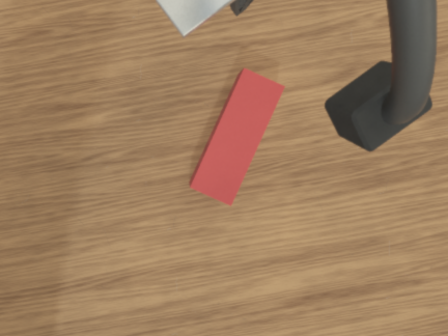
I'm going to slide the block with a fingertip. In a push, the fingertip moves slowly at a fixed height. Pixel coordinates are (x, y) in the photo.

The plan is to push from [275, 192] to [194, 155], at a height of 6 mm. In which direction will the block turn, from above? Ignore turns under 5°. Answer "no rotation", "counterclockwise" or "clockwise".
clockwise
